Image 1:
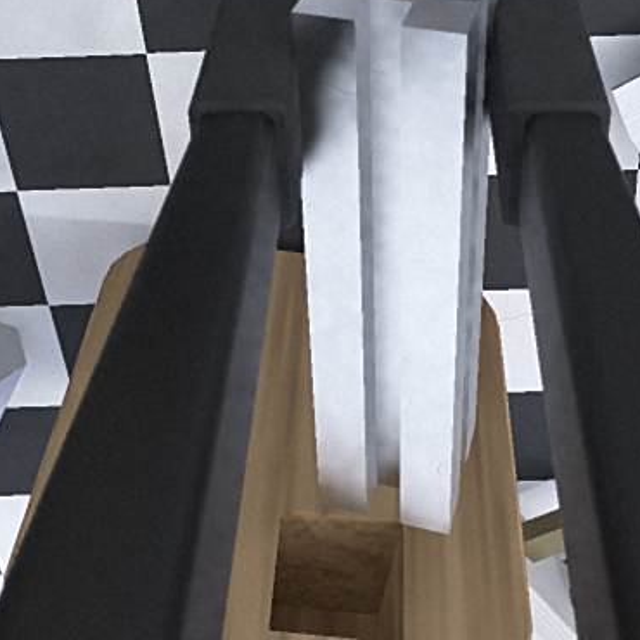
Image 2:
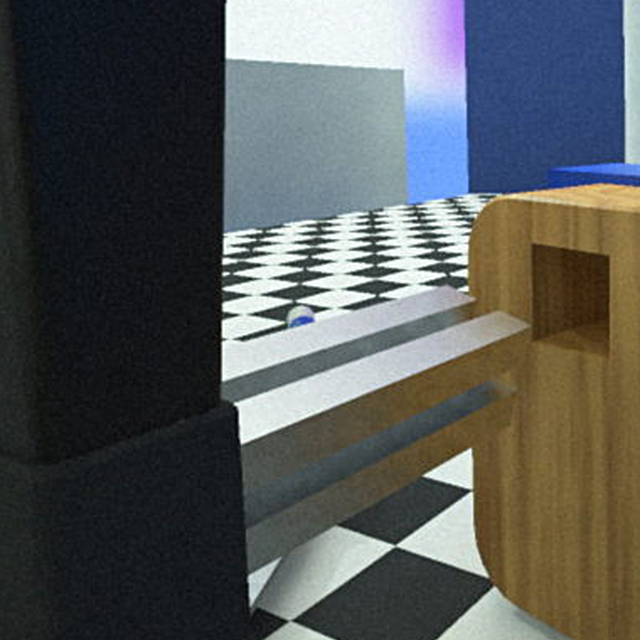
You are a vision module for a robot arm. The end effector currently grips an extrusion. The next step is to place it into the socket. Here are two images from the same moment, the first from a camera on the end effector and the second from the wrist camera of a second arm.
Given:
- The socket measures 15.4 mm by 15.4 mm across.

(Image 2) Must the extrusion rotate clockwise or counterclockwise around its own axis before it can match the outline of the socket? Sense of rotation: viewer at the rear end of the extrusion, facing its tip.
Counterclockwise
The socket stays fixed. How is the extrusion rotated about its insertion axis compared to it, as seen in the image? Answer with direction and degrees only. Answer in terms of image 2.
clockwise 15 degrees
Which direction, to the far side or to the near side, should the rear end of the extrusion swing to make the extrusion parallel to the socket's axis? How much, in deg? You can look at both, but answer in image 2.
9° to the far side
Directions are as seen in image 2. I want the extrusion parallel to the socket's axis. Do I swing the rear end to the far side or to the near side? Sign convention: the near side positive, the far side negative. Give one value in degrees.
-9
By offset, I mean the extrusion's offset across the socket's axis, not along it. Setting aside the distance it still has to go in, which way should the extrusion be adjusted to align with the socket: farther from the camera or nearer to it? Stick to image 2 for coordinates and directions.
Nearer
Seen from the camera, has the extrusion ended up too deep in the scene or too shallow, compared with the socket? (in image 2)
Too deep
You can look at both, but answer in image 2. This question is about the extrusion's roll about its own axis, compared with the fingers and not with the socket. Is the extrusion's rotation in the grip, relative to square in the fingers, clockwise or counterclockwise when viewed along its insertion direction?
Clockwise
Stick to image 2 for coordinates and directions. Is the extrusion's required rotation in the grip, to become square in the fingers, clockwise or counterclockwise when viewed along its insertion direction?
Counterclockwise
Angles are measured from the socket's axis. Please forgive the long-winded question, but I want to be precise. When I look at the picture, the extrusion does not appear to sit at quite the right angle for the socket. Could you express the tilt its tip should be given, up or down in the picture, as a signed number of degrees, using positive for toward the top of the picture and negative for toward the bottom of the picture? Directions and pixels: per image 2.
-3°
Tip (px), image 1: [400, 463]
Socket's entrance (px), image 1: [339, 573]
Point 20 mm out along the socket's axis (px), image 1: [365, 462]
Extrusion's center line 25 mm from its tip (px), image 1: [400, 309]
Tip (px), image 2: [477, 354]
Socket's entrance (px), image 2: [569, 300]
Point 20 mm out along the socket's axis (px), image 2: [461, 331]
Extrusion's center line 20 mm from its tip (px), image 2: [365, 401]
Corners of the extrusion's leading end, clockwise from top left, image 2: [446, 285], [532, 326], [509, 425], [428, 380]
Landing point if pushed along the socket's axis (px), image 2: [544, 333]
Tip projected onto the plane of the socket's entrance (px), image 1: [382, 532]
